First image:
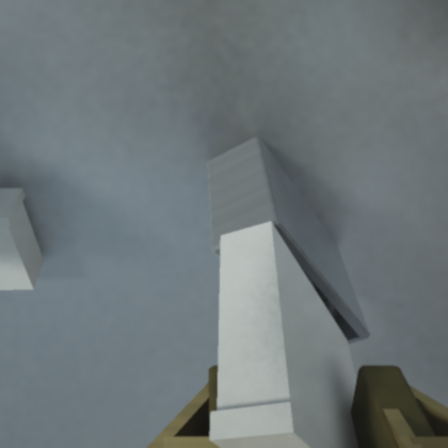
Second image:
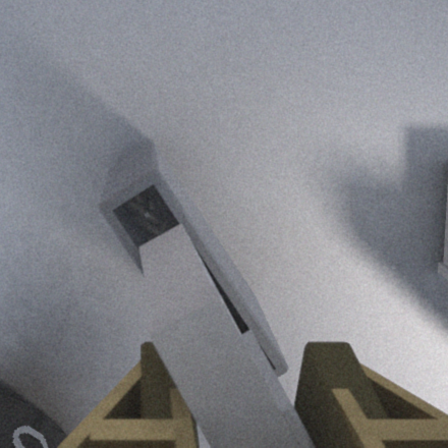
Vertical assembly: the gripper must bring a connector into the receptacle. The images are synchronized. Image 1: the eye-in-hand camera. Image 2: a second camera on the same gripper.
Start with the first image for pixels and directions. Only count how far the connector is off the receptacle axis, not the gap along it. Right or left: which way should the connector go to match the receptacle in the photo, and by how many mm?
Right, 1 mm
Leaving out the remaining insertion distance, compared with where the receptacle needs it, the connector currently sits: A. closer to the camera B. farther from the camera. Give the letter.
A
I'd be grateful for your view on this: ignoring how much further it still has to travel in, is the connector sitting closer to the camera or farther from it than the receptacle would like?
closer
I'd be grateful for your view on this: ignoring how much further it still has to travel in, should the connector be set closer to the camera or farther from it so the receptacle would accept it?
farther
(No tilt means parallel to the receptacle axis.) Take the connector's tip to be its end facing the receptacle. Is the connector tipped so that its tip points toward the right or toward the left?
Its tip points toward the right.
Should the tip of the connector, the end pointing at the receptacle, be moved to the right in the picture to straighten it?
No
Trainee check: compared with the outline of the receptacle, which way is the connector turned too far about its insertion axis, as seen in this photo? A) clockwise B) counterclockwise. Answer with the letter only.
A
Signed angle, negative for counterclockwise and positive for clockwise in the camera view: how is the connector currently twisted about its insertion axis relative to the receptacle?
5°
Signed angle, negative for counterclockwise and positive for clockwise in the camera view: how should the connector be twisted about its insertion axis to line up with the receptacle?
-5°
